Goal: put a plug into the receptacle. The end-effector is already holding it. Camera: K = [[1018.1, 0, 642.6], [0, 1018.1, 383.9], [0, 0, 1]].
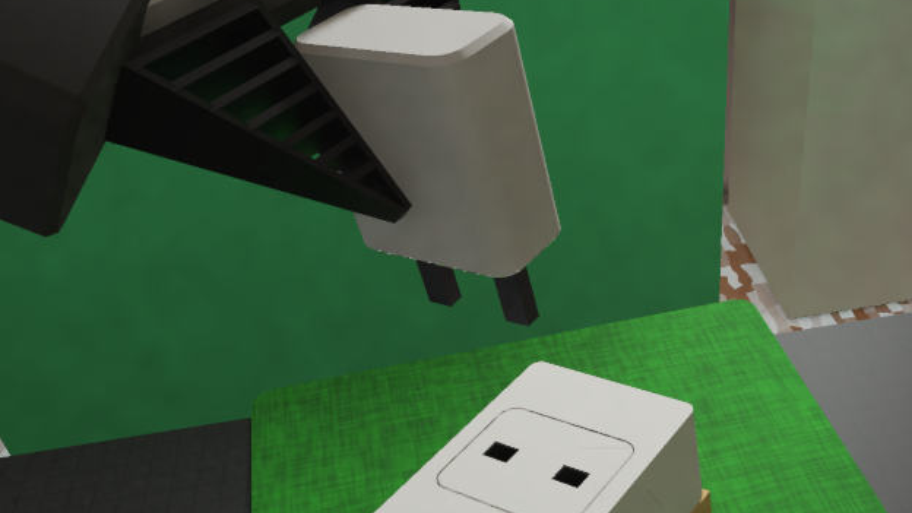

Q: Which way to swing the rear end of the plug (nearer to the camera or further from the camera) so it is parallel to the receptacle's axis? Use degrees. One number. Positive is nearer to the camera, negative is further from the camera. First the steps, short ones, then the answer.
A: Tip at (483, 310)
50 mm back along its center line: (419, 98)
If it were straight, that would be at (429, 94)
The difference has a component of 2.2 px nearer to the camera
At about 1.84 px/mm, that's 2.2 / 1.84 = 1.2 mm
Its rear end leans asin(1.2 / 50) = 1° that way, so its tip points further from the camera
So: -1

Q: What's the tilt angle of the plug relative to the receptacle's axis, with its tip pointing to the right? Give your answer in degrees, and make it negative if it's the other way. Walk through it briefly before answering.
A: Tip at (483, 310)
50 mm back along its center line: (419, 98)
If it were straight, that would be at (429, 94)
The difference has a component of 10.1 px to the left
At about 5.26 px/mm, that's 10.1 / 5.26 = 1.9 mm
Its rear end leans asin(1.9 / 50) = 2° that way, so its tip points to the right
So: 2

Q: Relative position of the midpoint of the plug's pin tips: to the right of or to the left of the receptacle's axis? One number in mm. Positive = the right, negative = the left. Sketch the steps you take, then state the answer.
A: Tip at (483, 310), receptacle at (535, 463)
Gap along the axis ≈ 46.8 mm
Pushed straight in, it lands at (523, 466)
Its miss has a component of 12.0 px to the left
Scale that way ≈ 4.03 px/mm
Offset = 12.0 / 4.03 = 3.0 mm
So: -3.0

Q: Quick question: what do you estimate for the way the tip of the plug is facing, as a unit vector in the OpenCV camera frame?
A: [0.15, 0.76, 0.63]

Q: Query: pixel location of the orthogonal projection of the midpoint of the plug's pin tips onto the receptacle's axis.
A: (497, 308)
